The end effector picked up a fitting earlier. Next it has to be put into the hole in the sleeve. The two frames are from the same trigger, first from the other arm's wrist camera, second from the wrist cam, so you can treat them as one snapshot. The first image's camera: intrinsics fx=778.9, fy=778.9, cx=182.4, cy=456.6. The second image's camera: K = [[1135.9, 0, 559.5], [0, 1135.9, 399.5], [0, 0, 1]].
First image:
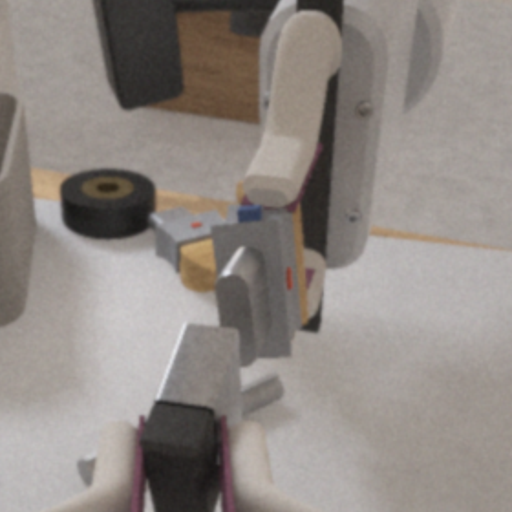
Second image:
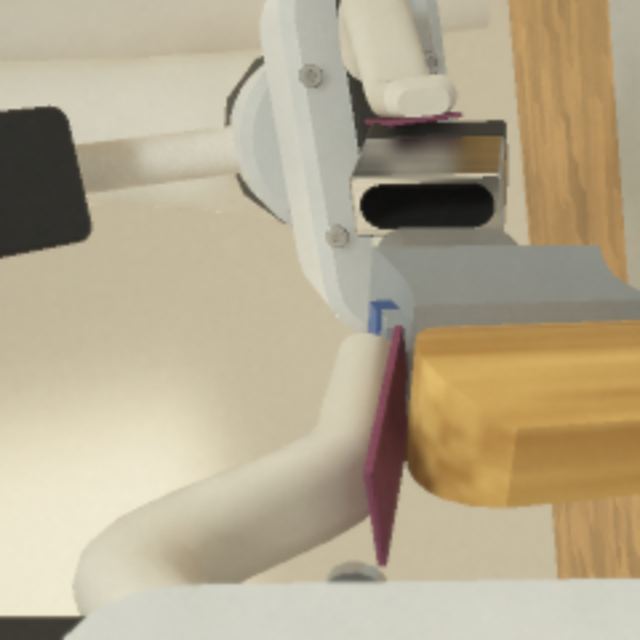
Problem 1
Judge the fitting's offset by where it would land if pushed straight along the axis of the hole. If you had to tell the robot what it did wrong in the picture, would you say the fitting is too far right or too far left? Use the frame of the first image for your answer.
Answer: I'd say it's too far right.

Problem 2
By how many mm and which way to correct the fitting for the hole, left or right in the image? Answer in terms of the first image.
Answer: 1 mm left

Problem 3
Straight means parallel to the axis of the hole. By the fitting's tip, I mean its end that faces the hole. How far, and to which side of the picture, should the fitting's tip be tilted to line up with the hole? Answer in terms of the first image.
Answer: 5° to the right

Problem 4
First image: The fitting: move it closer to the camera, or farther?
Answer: Closer

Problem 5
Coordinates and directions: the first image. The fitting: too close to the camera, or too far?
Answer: Too far

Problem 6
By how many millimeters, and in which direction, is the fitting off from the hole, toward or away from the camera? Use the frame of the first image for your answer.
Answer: 4 mm away from the camera

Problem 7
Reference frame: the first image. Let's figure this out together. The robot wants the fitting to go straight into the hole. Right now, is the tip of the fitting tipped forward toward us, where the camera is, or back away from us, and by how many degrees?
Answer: Forward toward us, 21 degrees.

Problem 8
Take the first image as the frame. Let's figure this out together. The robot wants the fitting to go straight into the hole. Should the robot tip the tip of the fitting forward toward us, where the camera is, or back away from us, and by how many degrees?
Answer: Back away from us, 21 degrees.
